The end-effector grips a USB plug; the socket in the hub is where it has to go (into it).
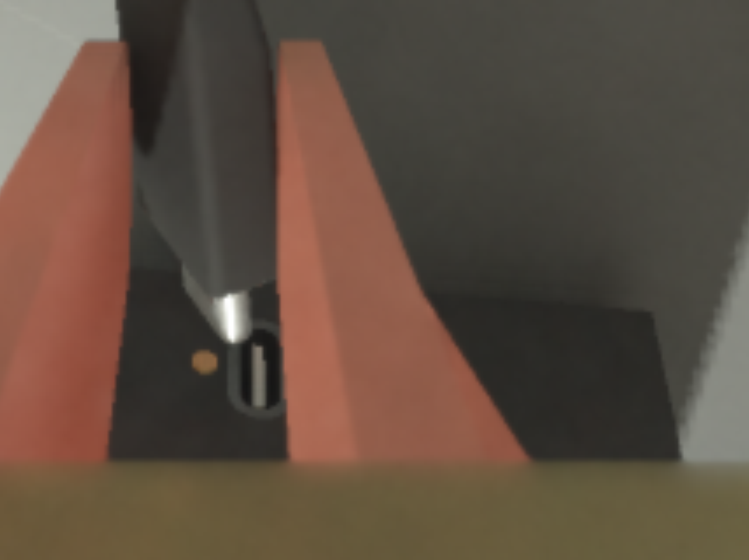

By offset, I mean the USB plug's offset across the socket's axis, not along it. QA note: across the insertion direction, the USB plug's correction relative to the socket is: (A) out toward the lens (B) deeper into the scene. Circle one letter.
B
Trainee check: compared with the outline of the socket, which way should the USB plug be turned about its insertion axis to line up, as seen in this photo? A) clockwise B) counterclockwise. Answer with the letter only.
A
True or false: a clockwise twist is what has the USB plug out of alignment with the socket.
False
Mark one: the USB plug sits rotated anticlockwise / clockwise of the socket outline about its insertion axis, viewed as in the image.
anticlockwise
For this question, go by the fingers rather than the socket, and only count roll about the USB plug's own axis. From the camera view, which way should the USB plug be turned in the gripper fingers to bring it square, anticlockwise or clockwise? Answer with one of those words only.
clockwise
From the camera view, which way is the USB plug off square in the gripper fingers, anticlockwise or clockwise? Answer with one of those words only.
anticlockwise
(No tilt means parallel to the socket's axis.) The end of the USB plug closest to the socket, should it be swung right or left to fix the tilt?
It should be swung left.
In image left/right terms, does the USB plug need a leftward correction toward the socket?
No
